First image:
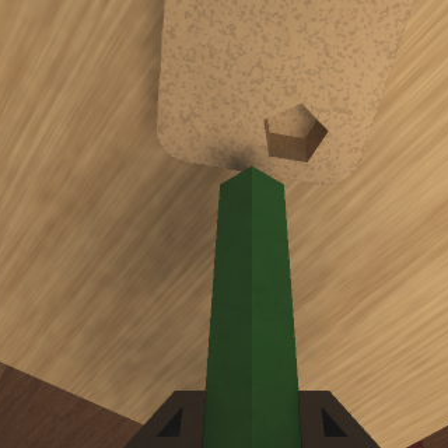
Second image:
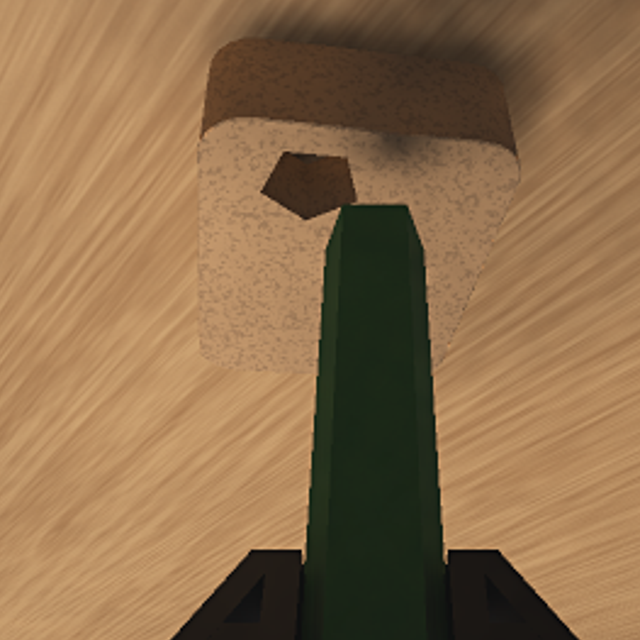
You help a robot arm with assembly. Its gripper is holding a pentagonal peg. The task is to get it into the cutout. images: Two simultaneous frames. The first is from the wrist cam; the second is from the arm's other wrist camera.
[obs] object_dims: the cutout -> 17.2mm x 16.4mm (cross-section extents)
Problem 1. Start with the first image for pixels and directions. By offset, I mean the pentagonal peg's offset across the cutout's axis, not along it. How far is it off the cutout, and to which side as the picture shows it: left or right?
10.5 mm to the left
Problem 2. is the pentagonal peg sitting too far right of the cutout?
no
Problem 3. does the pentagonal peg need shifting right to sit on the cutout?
yes
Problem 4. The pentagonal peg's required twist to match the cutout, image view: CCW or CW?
CW
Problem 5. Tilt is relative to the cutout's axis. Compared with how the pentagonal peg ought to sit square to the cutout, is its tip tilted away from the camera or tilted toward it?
Toward it
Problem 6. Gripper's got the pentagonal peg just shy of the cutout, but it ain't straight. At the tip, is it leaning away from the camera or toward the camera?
Toward
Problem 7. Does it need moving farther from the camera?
No.
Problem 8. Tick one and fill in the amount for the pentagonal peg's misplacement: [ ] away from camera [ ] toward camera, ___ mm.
Away from camera, 6.3 mm
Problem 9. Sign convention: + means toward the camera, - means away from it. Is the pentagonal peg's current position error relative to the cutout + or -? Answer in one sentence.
The error is -.
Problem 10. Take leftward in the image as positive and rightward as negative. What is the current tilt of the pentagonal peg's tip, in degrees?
2°
